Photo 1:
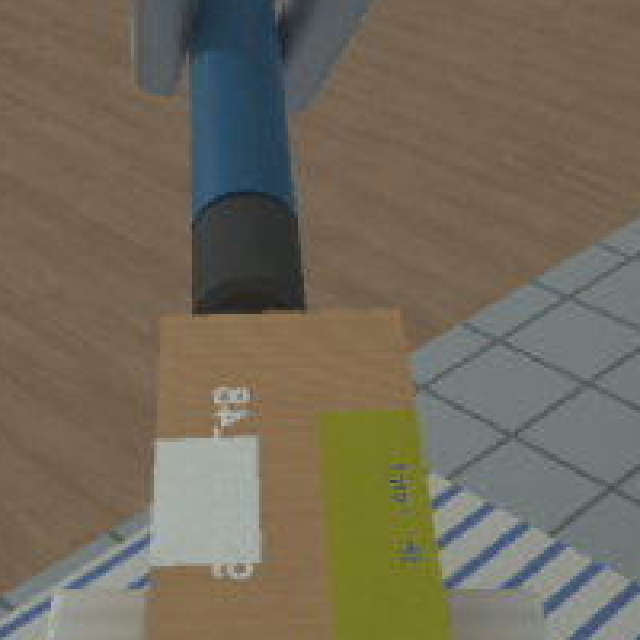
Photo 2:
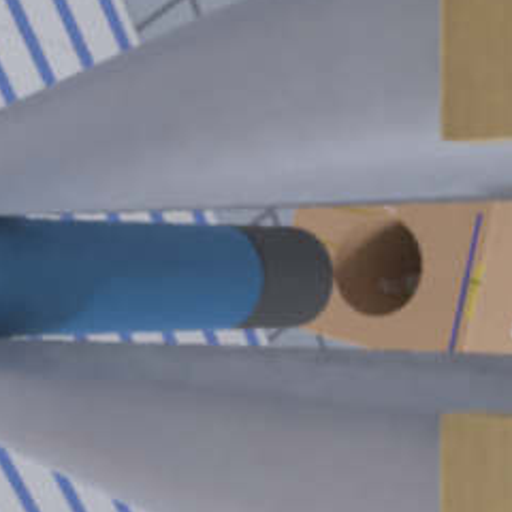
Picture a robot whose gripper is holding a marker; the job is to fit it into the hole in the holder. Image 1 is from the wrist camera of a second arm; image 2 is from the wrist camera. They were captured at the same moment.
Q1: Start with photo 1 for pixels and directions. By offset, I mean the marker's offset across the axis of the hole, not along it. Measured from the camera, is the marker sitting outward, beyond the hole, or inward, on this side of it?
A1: Outward
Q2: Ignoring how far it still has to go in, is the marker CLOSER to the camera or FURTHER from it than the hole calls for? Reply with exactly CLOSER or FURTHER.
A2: FURTHER
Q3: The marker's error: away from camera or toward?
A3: Away from the camera.
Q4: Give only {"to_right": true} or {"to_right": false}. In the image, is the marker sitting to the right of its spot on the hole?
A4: {"to_right": false}
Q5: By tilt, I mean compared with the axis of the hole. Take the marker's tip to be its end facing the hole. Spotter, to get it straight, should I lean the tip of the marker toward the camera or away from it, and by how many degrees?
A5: Toward the camera, 2.5°
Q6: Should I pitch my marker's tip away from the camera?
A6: No.
